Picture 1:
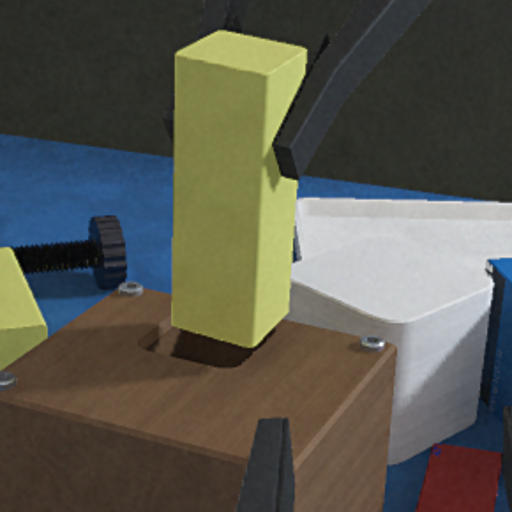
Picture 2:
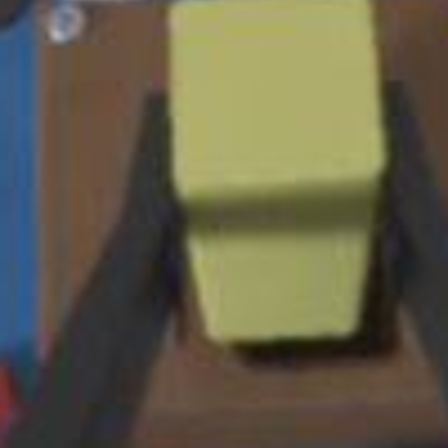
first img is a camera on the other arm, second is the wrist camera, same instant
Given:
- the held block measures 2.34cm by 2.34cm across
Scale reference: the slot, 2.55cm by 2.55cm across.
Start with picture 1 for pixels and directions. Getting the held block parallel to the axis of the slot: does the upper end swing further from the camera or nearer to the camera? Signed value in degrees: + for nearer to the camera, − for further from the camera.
-4
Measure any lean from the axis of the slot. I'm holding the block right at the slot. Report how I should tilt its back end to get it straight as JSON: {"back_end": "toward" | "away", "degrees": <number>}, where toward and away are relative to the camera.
{"back_end": "away", "degrees": 4}
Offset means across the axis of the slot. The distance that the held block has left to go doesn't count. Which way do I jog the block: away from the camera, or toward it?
away
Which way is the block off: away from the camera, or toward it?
toward
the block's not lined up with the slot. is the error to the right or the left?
to the right
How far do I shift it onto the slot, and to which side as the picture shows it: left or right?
5.9 mm to the left
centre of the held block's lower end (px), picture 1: (230, 318)
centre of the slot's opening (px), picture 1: (207, 336)
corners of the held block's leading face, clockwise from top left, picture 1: (168, 326), (210, 289), (290, 310), (252, 349)
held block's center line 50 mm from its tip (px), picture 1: (238, 133)
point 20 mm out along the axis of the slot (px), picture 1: (208, 266)
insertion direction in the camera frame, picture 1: [-0.06, 0.87, 0.49]
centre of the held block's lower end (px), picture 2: (280, 264)
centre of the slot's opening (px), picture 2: (322, 280)
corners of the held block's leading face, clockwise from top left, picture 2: (203, 198), (349, 190), (359, 332), (208, 340)
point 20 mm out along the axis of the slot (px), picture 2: (331, 248)
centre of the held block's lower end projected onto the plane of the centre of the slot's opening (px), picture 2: (278, 276)
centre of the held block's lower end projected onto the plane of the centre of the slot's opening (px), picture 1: (230, 343)
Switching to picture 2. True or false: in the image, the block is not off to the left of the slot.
False
